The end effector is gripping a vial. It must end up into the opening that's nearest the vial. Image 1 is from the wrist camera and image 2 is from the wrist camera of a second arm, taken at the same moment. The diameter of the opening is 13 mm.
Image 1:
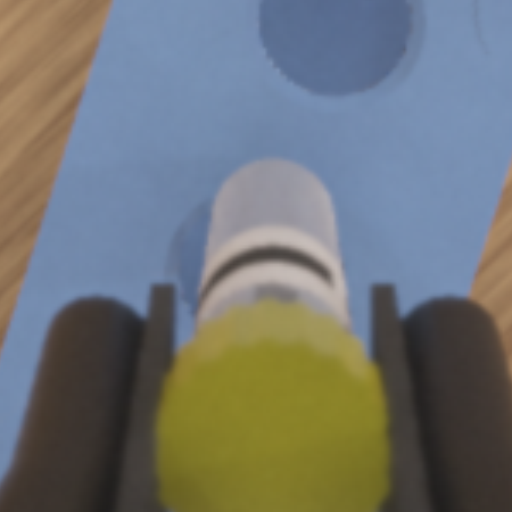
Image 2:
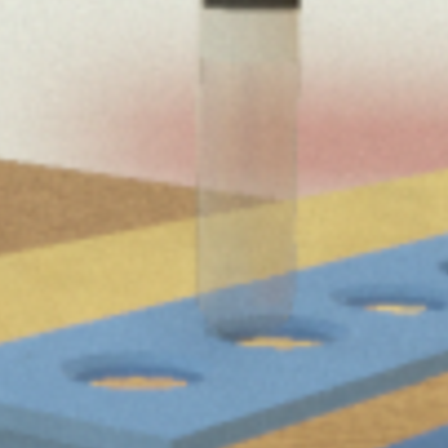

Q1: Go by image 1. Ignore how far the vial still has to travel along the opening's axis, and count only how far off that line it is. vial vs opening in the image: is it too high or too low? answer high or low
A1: high

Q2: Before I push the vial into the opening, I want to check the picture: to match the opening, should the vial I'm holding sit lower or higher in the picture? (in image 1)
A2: lower

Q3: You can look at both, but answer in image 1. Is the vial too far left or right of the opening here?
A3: right

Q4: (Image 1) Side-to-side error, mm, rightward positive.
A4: 1.6 mm
